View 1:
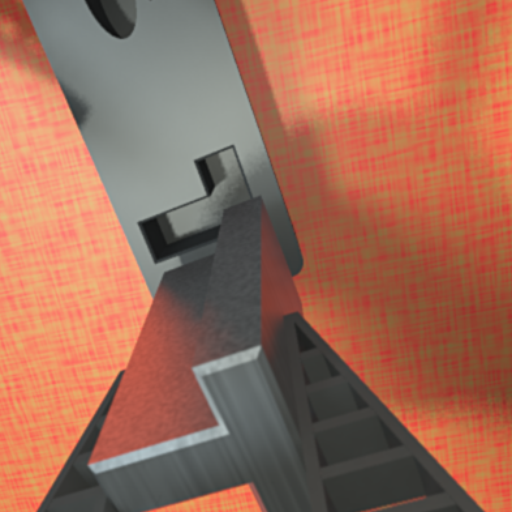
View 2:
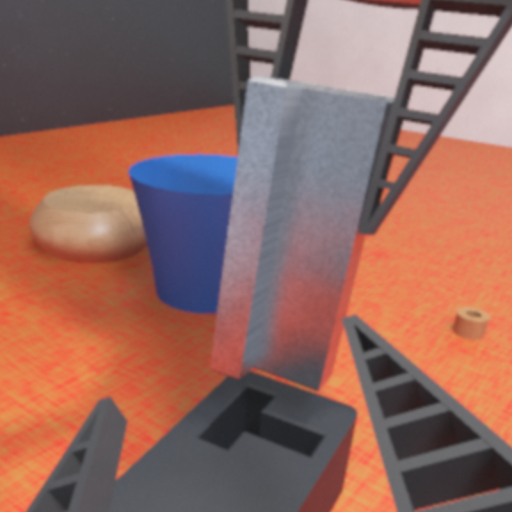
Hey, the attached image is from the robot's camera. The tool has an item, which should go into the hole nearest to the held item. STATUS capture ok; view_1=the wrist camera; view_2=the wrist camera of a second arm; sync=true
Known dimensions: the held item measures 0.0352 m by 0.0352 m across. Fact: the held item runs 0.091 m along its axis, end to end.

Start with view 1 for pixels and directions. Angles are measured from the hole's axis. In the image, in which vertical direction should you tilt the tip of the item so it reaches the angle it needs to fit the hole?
Down
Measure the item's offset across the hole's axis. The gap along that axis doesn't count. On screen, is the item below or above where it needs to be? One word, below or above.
below
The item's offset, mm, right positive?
9.2 mm
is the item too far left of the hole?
no
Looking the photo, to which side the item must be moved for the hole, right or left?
Left
